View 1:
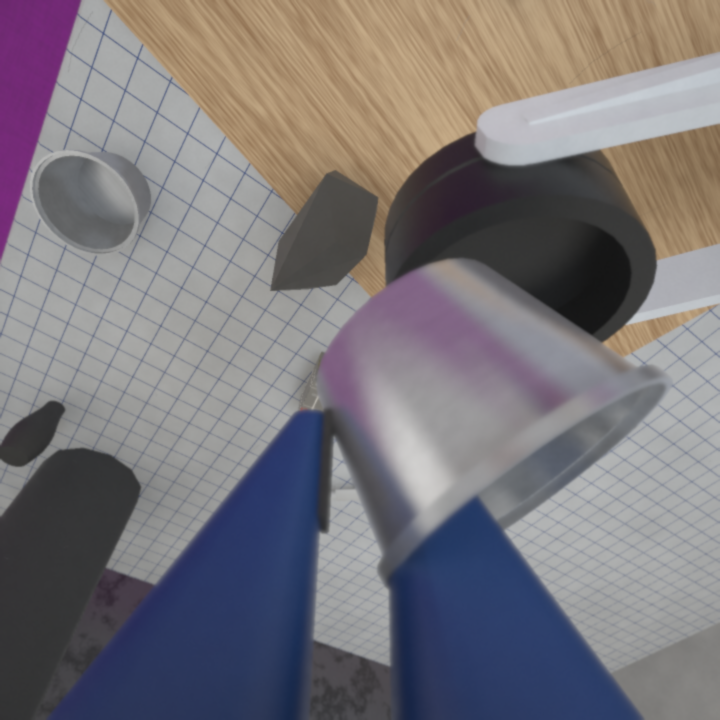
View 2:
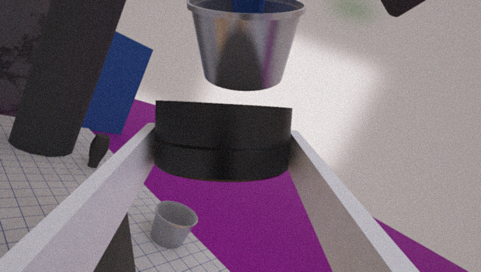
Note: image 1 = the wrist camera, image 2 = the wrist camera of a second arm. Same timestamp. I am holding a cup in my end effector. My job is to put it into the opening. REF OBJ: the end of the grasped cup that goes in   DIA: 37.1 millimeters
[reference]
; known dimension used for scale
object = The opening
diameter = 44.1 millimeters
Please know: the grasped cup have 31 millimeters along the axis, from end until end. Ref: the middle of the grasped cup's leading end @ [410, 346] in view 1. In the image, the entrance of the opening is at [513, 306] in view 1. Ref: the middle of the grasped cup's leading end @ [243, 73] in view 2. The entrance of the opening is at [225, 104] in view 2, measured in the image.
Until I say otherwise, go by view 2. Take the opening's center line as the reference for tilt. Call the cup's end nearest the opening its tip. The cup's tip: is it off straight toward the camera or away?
Away, by 30°.
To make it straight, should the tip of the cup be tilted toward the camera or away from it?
The tip should be tilted 30° toward the camera.
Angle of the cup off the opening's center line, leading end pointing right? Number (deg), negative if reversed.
1
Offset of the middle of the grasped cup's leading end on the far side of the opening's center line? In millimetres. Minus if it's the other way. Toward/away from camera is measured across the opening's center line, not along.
22.2
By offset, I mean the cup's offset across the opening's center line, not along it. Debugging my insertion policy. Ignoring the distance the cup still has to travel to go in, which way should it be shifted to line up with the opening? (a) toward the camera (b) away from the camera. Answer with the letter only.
a
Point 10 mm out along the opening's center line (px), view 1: [523, 344]
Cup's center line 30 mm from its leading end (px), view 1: [524, 488]
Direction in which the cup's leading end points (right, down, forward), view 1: [-0.49, -0.70, 0.52]
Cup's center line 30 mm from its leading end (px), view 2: [246, 3]
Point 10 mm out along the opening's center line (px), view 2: [226, 78]
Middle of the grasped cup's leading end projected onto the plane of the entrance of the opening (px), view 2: [241, 106]
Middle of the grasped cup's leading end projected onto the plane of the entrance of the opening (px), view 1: [406, 284]
